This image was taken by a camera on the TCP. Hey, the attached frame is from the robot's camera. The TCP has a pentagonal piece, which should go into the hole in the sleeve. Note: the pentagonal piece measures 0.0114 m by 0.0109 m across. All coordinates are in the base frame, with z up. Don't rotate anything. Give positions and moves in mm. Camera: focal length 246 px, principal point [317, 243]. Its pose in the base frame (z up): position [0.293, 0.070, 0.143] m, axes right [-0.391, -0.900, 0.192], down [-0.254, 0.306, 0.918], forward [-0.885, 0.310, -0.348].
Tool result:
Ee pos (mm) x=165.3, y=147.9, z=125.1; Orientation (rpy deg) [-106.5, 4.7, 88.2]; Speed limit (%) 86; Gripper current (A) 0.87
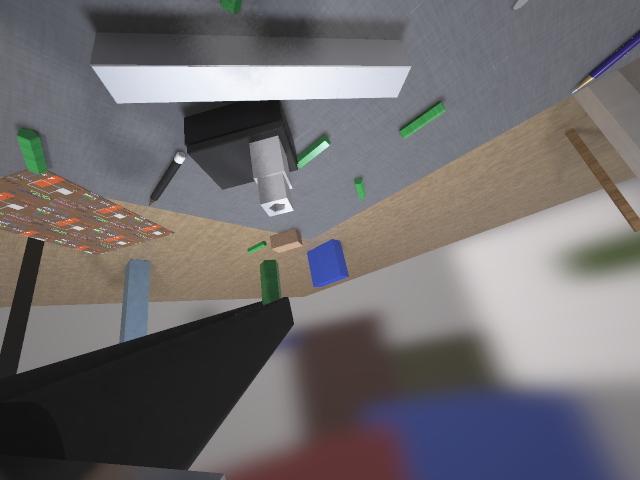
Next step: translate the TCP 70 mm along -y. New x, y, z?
x=165.3, y=77.9, z=125.1
